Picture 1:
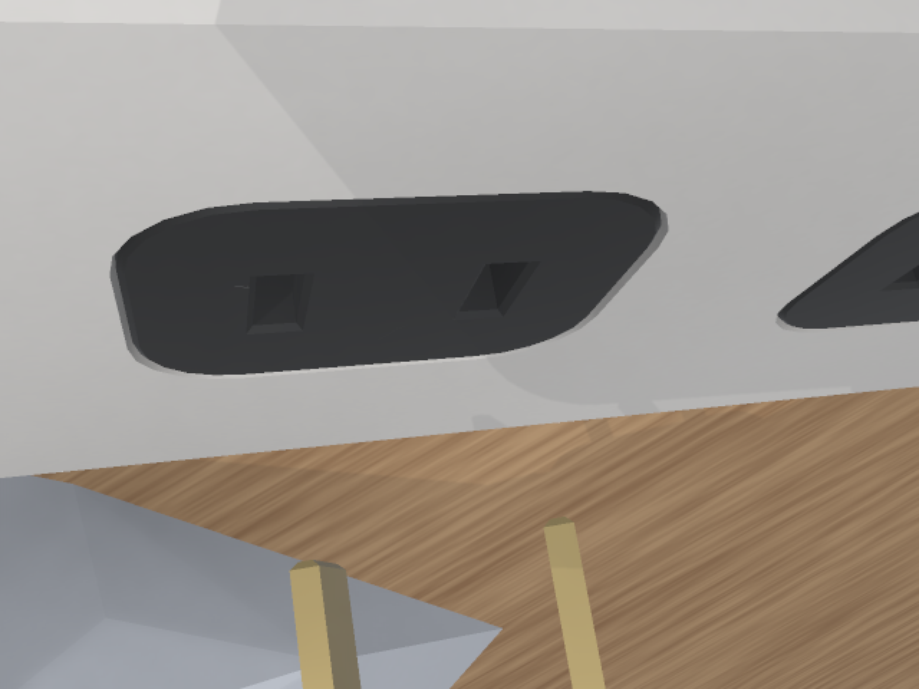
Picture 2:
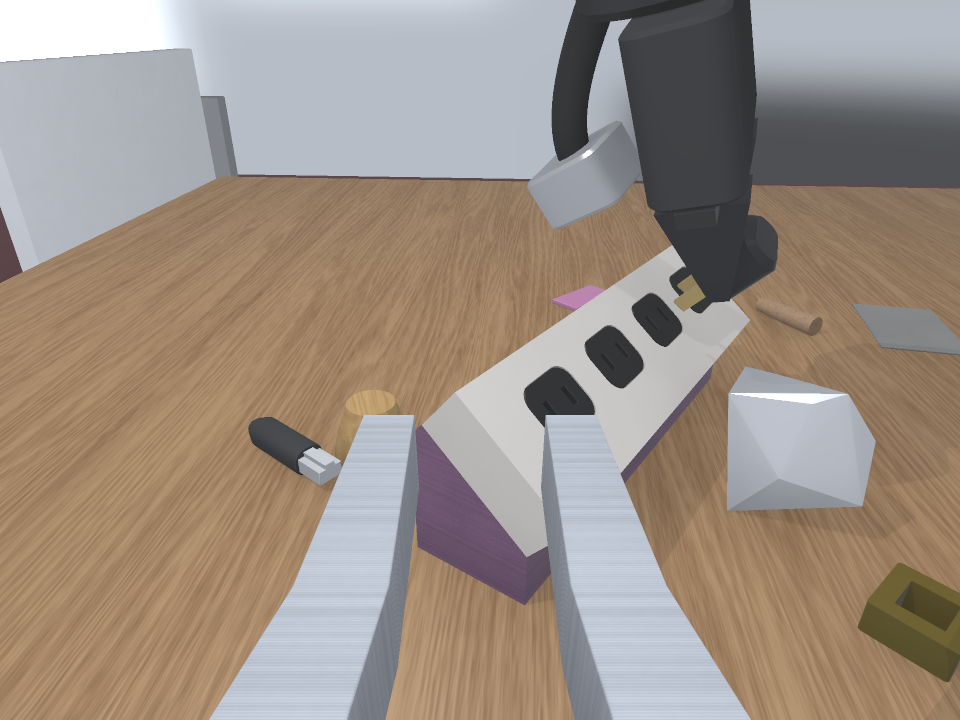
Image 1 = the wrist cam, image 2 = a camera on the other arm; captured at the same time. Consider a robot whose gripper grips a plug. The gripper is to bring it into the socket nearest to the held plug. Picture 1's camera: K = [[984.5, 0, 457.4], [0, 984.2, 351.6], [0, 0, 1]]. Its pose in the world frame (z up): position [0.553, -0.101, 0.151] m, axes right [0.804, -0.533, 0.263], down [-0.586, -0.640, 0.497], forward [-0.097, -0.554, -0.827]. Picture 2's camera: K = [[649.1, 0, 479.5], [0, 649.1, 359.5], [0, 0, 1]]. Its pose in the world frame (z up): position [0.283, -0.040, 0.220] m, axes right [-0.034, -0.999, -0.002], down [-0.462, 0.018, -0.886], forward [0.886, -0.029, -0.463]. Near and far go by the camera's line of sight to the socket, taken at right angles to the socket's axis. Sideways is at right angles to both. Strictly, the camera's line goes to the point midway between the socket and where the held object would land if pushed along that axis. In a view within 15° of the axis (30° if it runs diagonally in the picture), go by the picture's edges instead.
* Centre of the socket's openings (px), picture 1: (389, 298)
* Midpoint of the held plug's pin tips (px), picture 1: (437, 542)
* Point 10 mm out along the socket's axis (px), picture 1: (414, 466)
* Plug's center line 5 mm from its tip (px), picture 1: (452, 641)
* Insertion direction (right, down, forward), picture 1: [-0.16, -0.93, 0.32]
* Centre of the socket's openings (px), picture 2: (658, 318)
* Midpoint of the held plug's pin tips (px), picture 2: (680, 298)
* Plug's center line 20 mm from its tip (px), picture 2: (717, 272)
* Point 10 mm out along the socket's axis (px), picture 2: (674, 306)
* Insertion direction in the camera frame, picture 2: [-0.51, 0.51, 0.69]
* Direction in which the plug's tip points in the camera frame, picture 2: [-0.56, 0.47, 0.68]
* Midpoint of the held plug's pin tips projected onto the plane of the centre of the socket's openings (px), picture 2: (656, 316)
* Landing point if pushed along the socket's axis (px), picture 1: (398, 290)
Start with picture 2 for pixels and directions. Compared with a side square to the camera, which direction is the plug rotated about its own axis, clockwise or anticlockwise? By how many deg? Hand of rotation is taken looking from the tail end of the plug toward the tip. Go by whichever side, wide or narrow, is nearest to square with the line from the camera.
Anticlockwise, 22 degrees
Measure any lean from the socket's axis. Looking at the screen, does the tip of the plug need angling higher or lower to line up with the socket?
Lower
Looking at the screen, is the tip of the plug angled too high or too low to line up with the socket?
Too high
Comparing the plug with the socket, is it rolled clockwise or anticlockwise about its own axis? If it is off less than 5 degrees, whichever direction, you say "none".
Anticlockwise
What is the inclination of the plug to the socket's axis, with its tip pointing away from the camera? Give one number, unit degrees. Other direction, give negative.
-1
